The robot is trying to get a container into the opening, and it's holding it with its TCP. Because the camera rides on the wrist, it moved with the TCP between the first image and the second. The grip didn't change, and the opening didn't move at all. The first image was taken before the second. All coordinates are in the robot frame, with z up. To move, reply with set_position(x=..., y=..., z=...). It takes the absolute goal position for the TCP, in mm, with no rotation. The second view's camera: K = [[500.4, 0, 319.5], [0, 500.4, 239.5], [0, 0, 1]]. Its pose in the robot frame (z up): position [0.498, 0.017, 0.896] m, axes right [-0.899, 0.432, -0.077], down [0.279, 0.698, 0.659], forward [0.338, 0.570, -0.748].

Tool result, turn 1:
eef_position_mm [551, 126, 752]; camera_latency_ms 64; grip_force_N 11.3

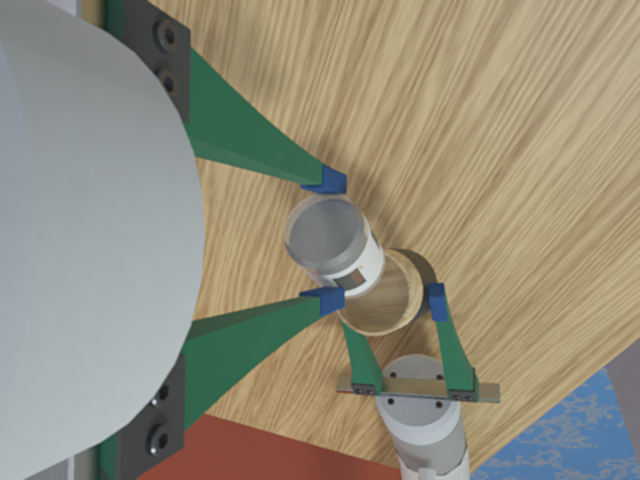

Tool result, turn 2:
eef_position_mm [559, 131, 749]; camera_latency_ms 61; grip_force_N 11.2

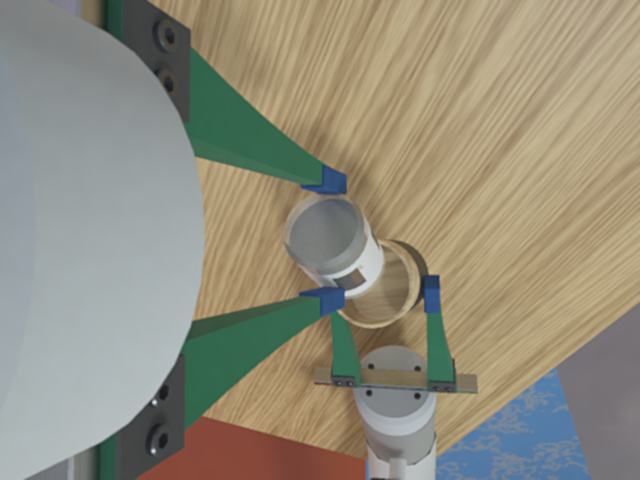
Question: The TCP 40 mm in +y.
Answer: set_position(x=559, y=171, z=749)

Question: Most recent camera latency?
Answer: 61 ms

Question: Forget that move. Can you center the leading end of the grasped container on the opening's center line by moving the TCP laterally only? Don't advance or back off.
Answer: set_position(x=561, y=138, z=756)

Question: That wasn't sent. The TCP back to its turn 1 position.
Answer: set_position(x=551, y=126, z=752)
